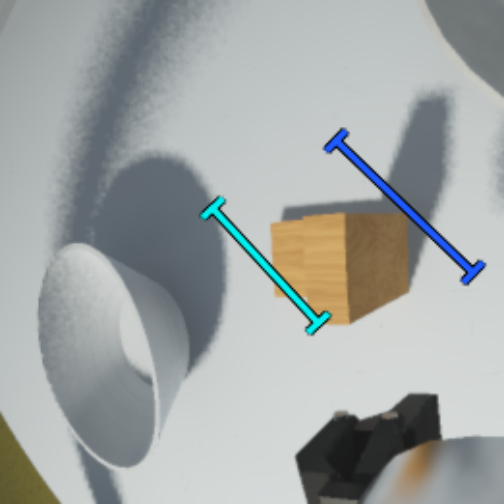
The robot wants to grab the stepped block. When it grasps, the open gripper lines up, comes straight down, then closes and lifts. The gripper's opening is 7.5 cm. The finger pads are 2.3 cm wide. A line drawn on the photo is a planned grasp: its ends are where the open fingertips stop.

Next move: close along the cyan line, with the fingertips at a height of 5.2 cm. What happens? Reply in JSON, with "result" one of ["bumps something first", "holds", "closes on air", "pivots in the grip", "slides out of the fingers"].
{"result": "bumps something first"}
